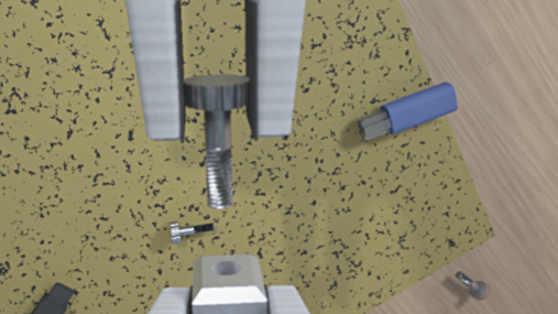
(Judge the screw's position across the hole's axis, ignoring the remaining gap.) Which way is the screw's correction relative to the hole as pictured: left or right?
Right

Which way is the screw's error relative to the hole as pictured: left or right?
Left

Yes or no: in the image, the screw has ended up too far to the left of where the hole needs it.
Yes

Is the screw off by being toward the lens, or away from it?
Away from the lens, 3.6 mm.

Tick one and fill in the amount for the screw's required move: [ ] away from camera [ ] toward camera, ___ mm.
Toward camera, 3.6 mm
